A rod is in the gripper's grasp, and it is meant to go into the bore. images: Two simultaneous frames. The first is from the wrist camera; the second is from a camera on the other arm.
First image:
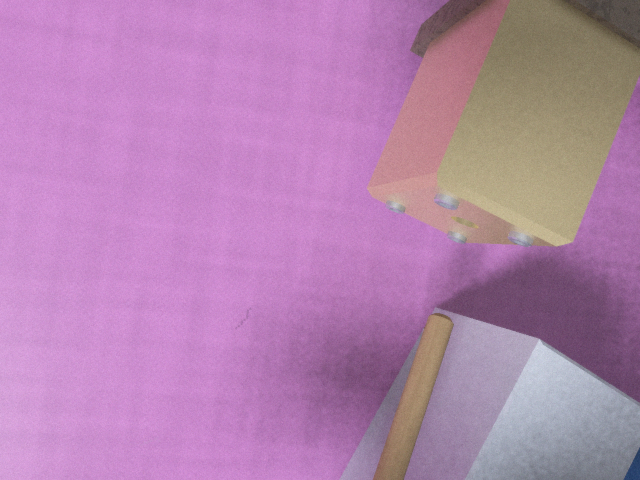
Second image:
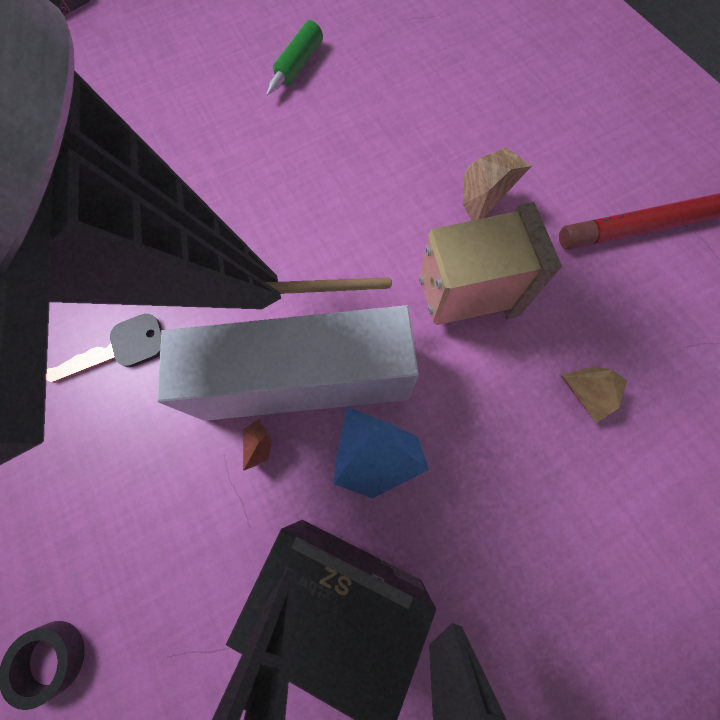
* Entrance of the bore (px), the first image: [464, 222]
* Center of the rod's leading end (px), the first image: [442, 316]
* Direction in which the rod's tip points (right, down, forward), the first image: [0.37, -0.87, 0.33]
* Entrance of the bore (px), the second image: [432, 282]
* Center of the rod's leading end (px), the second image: [390, 282]
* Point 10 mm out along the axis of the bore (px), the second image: [408, 287]
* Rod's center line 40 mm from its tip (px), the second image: [285, 287]
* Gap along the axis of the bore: 1.7 cm
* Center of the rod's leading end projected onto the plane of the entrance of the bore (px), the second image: [434, 273]
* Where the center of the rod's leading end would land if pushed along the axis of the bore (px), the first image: [482, 221]

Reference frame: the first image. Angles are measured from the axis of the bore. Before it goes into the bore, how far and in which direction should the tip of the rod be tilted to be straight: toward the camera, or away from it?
14° toward the camera

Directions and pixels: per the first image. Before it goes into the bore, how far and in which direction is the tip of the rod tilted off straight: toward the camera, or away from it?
14° away from the camera

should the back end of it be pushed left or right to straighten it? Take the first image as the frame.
left

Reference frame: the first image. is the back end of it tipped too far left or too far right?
right

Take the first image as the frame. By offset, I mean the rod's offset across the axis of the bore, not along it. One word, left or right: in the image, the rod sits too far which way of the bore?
right

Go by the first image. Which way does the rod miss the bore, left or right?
right

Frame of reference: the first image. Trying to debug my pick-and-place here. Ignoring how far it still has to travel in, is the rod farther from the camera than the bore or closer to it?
Closer

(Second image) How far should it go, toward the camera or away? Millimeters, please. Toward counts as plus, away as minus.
-6 mm
